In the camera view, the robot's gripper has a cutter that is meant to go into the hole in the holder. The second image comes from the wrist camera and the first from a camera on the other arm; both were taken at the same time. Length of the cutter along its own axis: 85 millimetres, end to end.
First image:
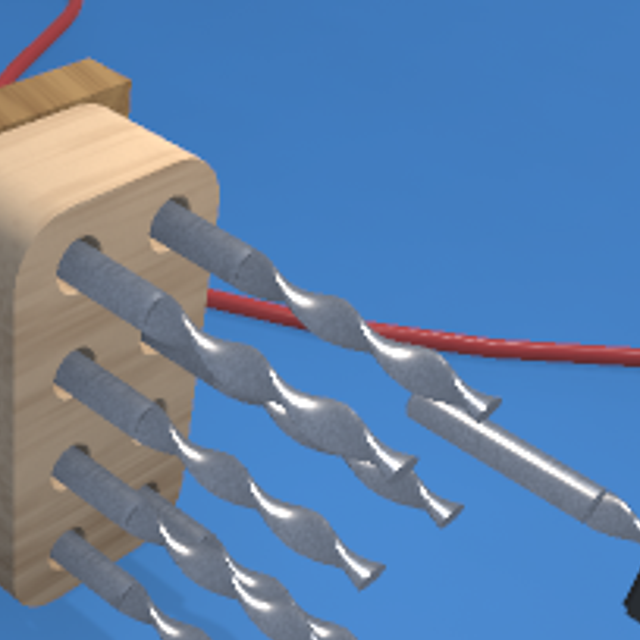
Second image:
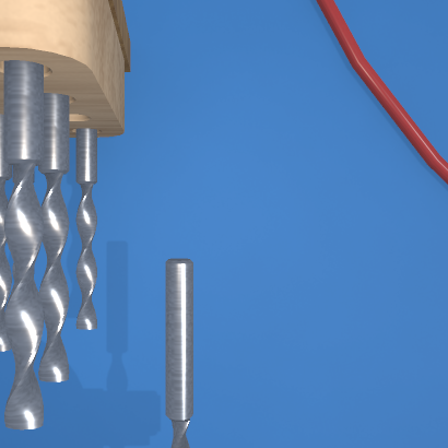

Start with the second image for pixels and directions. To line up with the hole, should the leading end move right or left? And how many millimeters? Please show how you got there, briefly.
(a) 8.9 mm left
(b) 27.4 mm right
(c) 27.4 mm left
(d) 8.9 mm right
Leading end at x=179, y=259, hole at x=73, y=117
Gap along the axis ≈ 37.5 mm
Pushed straight in, it lands at x=179, y=106
Its miss has a component of 105.7 px right
Scale that way ≈ 3.86 px/mm
Offset = 105.7 / 3.86 = 27.4 mm
Answer: c
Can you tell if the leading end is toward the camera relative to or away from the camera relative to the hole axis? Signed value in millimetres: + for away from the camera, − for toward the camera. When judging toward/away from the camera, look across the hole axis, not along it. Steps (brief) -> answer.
The second image: leading end at x=179, y=259, hole at x=73, y=117
The first image: leading end at x=415, y=398, hole at x=150, y=422
Let g be the gap along the axis, d the offset away from the second image's camera, and s the offset to the right in the second image
s ≈ 27.4 mm
In the second image it looks 32.8 mm out along the axis: 0.98 g + 0.2 d - 0.02 s = 32.8
In the first image it looks -30.2 mm across the axis (down is positive): 0.76 d - 0.65 s = -30.2
Solving: g = 37.4 mm, d = -16.3 mm
Answer: -16.3
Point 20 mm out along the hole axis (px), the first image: x=227, y=475
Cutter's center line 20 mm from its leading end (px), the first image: x=507, y=453
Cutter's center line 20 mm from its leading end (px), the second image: x=179, y=341
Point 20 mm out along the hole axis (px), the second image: x=73, y=190
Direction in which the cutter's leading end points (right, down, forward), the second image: [0.00, -1.00, 0.00]
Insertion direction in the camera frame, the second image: [0.00, -1.00, 0.00]
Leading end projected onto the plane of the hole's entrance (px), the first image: x=260, y=306
